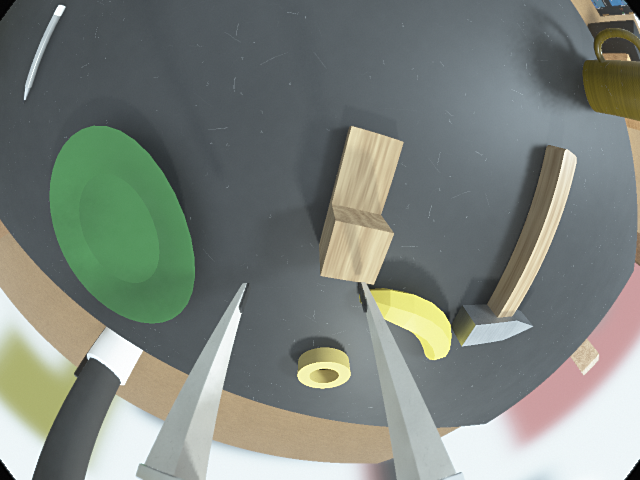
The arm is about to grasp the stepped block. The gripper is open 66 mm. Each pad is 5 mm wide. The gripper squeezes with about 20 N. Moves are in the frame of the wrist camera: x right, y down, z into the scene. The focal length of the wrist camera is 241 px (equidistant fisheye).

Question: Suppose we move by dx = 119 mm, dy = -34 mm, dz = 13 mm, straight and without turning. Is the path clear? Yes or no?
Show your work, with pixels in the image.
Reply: Path of the gripper's tip: [303, 285] to [466, 231]
Height above the table: 45 mm to 21 mm
After 46 mm, a finger hits the stepped block at [321, 272].
Answer: No

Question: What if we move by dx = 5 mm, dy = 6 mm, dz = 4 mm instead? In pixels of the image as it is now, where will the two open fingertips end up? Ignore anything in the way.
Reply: [259, 294] and [363, 293]

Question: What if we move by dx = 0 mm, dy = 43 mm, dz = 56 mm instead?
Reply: [270, 322] and [346, 321]

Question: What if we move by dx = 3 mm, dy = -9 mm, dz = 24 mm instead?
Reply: [263, 266] and [356, 265]

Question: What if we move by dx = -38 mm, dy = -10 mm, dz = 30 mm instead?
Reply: [214, 263] and [299, 264]

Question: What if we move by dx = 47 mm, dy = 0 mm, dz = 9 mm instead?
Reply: [326, 284] and [422, 279]

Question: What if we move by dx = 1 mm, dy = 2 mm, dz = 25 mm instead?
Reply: [262, 281] and [354, 280]

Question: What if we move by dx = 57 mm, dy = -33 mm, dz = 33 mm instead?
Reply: [339, 233] and [422, 232]

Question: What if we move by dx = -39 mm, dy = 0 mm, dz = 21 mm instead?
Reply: [209, 277] and [296, 279]
